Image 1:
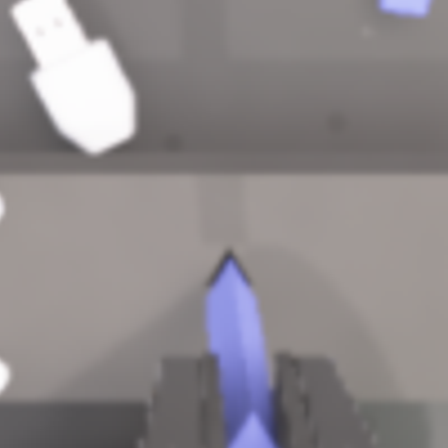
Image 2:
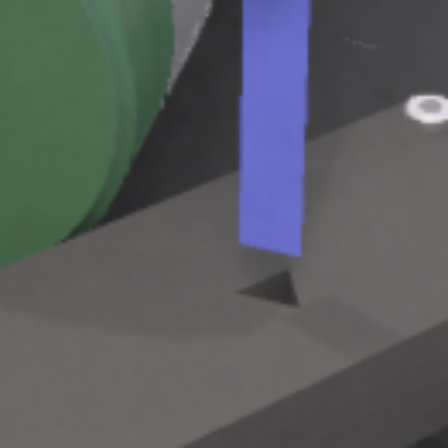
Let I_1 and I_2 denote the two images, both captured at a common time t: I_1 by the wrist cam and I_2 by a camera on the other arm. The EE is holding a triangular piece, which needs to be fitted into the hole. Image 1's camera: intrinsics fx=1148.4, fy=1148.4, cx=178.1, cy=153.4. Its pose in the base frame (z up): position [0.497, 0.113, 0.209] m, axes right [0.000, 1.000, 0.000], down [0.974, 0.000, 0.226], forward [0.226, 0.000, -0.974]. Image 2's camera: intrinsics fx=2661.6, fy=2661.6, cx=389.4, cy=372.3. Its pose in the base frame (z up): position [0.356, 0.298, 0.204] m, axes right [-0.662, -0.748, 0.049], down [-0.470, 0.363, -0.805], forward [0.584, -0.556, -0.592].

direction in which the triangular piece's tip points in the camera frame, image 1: [0.00, -0.23, 0.97]
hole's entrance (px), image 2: (274, 289)
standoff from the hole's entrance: 7 mm
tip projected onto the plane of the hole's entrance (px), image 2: (275, 290)
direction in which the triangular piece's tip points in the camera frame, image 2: [-0.05, 0.80, 0.59]
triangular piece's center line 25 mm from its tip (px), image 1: (238, 343)
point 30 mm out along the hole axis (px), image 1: (237, 338)
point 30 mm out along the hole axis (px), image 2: (280, 78)
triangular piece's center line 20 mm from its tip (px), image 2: (280, 98)
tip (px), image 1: (230, 286)
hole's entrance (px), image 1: (228, 272)
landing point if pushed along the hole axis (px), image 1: (228, 272)
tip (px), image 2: (276, 240)
